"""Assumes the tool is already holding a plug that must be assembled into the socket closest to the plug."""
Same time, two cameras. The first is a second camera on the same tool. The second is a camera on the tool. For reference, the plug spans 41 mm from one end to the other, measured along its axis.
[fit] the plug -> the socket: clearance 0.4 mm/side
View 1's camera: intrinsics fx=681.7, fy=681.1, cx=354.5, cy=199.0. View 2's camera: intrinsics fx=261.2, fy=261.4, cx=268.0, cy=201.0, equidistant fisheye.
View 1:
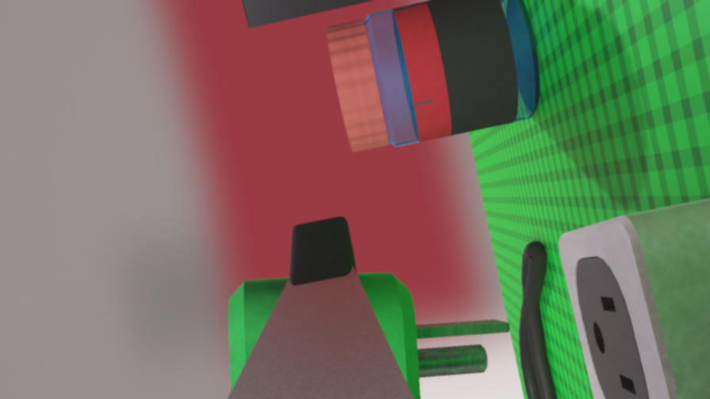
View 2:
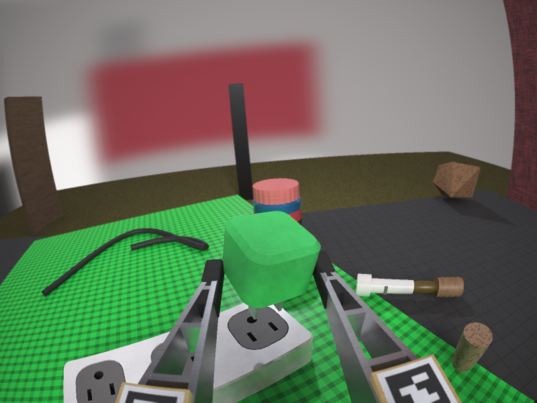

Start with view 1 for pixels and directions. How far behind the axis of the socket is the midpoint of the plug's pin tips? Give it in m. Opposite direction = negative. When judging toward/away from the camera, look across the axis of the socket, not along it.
-0.005

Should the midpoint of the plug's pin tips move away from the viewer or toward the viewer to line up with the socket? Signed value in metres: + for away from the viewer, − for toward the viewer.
0.005

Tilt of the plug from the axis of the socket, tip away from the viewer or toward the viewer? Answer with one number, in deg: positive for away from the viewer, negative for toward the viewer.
13

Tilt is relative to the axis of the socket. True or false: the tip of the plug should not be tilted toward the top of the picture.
False

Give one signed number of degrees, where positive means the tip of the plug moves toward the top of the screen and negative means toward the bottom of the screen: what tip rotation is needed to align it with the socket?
6
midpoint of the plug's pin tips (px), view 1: (495, 362)
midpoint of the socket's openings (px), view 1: (608, 340)
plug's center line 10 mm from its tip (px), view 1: (435, 367)
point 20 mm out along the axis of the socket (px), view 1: (489, 363)
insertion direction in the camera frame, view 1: [0.98, -0.20, -0.06]
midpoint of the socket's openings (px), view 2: (257, 325)
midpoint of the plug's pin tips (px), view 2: (259, 303)
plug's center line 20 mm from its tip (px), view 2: (265, 272)
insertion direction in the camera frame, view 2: [0.08, 0.94, 0.32]
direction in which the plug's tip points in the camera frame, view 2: [-0.15, 0.90, 0.42]
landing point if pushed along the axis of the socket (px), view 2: (263, 330)
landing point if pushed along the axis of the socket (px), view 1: (616, 340)
